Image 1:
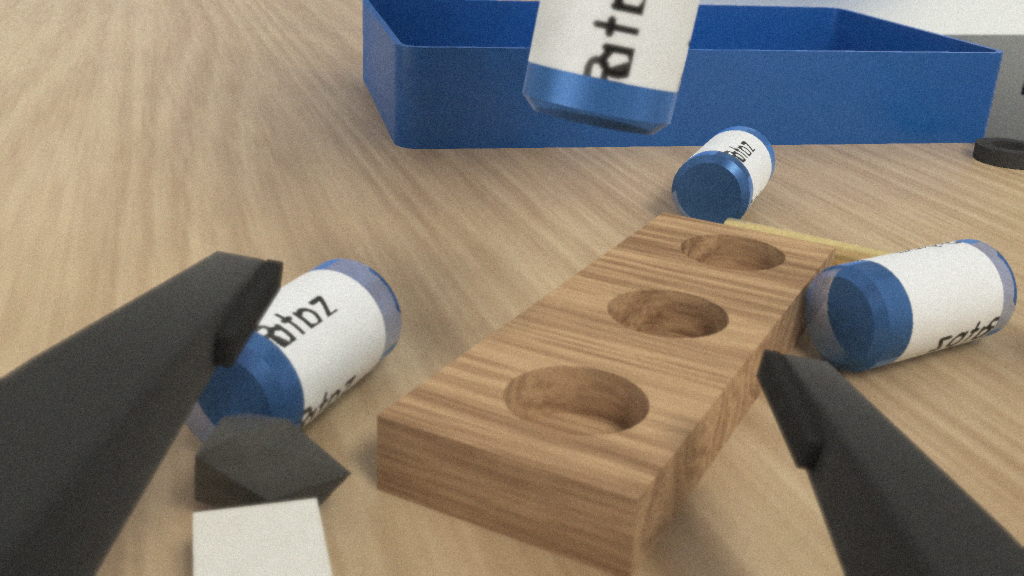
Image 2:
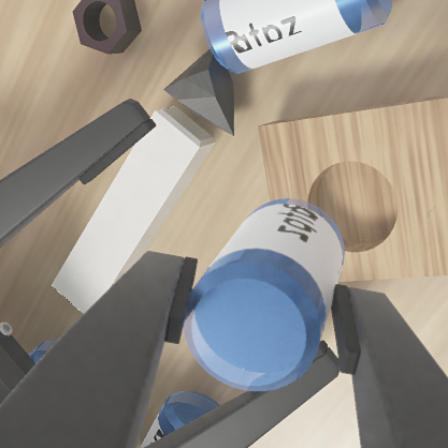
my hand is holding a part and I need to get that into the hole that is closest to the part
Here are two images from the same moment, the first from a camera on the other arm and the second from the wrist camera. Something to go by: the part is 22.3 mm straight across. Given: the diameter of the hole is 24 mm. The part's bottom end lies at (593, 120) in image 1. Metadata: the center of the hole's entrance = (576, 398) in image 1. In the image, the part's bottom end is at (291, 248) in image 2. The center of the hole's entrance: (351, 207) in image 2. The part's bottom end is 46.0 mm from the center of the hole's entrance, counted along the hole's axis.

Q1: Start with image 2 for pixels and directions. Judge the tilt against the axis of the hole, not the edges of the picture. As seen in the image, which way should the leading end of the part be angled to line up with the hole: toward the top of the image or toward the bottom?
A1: bottom

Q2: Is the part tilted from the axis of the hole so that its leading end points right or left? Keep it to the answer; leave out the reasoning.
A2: left

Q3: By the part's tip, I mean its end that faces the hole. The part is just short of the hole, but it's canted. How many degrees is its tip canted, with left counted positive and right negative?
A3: +11°

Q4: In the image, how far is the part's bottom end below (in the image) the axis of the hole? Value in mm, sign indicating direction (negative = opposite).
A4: -1.1

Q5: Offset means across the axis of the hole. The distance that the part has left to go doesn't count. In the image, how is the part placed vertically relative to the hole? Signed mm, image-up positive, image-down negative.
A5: +1.1 mm

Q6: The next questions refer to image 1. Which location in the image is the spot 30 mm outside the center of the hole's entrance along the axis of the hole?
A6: (590, 225)

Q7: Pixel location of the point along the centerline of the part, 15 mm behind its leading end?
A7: (615, 18)

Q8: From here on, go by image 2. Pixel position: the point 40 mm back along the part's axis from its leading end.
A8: (253, 322)

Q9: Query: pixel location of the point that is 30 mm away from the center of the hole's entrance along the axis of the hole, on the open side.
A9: (314, 234)

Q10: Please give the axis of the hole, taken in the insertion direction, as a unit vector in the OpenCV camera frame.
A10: [0.38, -0.26, 0.89]

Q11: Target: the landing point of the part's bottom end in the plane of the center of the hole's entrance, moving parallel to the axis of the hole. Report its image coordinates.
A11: (352, 203)

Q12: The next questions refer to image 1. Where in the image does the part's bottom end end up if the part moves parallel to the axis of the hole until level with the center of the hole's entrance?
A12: (572, 396)
